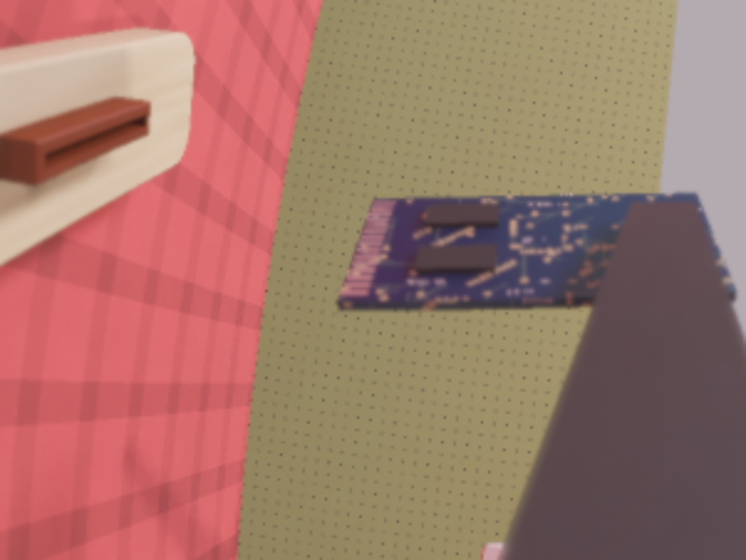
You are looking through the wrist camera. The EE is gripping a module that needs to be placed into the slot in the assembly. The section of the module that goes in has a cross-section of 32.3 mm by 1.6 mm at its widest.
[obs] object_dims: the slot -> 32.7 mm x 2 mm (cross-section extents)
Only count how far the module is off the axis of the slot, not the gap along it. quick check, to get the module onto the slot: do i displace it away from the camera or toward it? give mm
toward the camera, 14.7 mm
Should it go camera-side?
Yes.
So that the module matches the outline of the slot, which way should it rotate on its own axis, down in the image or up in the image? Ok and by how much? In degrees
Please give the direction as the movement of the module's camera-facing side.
12 degrees up
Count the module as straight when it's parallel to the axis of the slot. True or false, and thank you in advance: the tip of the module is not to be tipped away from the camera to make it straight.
True
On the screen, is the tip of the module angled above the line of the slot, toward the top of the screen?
No
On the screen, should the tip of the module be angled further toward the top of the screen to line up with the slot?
Yes
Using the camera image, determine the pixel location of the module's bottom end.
x=356, y=249
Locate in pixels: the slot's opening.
x=100, y=138
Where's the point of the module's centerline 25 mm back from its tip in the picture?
x=521, y=246
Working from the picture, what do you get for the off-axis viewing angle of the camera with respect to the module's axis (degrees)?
78
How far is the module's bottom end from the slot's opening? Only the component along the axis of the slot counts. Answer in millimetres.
37.7 mm
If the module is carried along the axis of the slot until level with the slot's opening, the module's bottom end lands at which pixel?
x=130, y=213
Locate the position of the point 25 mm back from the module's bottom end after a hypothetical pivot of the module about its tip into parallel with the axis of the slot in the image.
x=520, y=271
